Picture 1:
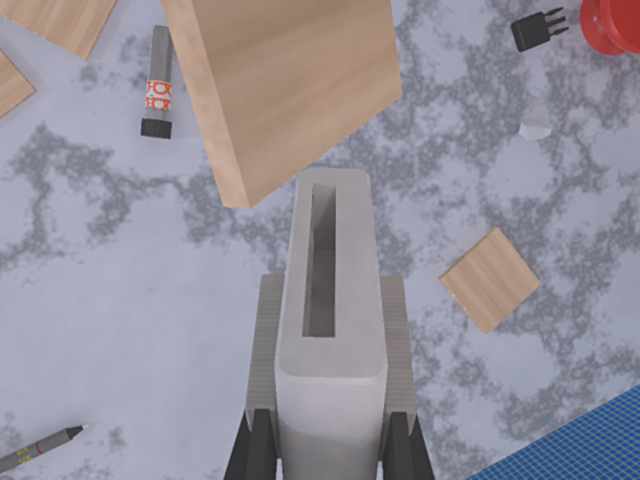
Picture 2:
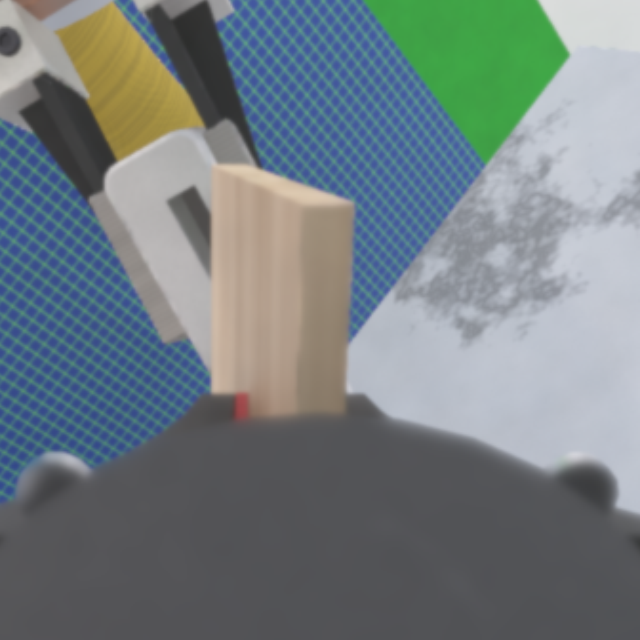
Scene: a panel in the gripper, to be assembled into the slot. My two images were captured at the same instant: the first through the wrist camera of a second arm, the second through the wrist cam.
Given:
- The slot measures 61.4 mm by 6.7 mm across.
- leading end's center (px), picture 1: (328, 141)
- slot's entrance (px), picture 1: (322, 245)
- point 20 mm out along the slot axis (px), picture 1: (322, 172)
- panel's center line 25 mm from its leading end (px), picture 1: (303, 12)
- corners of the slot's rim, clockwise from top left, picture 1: (313, 182), (336, 183), (335, 337), (301, 337)
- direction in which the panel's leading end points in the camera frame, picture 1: [0.20, 0.87, 0.46]
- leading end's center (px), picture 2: (228, 342)
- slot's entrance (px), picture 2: (254, 326)
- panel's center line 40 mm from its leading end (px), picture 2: (279, 412)
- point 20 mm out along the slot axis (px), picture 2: (251, 349)
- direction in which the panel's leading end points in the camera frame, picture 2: [-0.20, -0.30, 0.93]
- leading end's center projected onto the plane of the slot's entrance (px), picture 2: (236, 308)
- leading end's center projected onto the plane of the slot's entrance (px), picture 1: (328, 258)

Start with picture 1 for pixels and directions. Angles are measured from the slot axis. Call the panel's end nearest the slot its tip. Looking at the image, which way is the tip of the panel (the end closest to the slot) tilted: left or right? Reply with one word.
right

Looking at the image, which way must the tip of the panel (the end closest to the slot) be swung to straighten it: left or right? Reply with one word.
left

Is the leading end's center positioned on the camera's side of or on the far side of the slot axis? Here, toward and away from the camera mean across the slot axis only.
camera's side

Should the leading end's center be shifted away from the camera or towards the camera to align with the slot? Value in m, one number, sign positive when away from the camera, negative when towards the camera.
0.005

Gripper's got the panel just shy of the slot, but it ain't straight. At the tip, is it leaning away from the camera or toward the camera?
Toward

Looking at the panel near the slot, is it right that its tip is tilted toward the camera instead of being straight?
Yes

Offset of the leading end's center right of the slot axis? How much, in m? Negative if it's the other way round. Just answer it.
0.001

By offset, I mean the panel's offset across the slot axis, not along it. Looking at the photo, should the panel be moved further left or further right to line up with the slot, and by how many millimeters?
Further left, 1 mm

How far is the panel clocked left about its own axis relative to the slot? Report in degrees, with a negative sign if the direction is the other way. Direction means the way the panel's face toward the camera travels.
29
